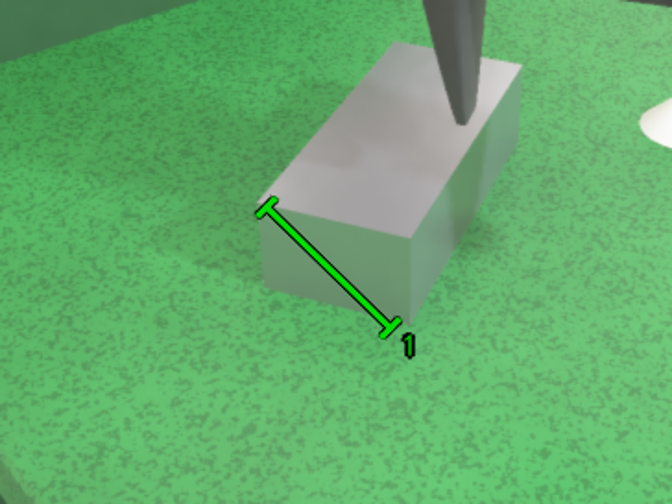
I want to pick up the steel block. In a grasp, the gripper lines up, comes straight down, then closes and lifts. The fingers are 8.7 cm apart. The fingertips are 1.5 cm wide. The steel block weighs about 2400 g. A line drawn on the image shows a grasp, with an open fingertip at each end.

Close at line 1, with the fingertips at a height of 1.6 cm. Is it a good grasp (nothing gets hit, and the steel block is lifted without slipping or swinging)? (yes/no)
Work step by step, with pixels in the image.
Open fingertips: [266, 207] and [390, 328]
Way in: clear.
The fingers overlap it by 2.4 cm from their tips.
They meet a corner or a slope.
That's too steep for friction to hold.
Answer: no
